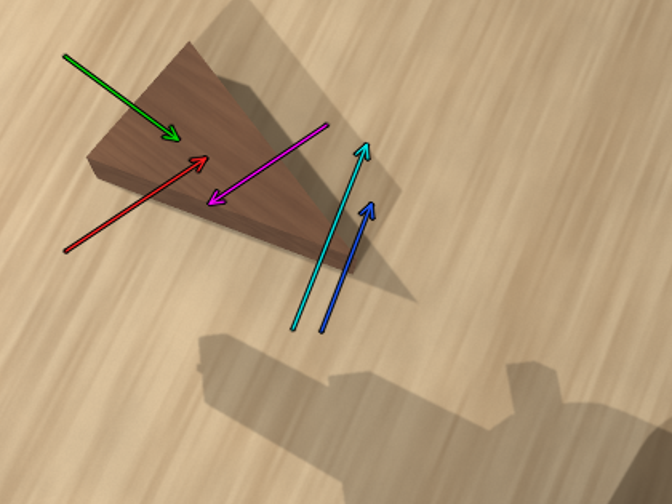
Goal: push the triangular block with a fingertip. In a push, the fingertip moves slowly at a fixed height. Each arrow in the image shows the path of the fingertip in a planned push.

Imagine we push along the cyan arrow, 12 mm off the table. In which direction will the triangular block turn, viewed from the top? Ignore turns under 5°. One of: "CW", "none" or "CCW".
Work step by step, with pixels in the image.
The push goes from (292, 329) to (366, 144).
In the image, it goes mostly up.
The center of mass is at (211, 160).
The push's line passes right of the center of mass.
Pushing up, right of the center of mass, turns it counterclockwise.
Answer: CCW
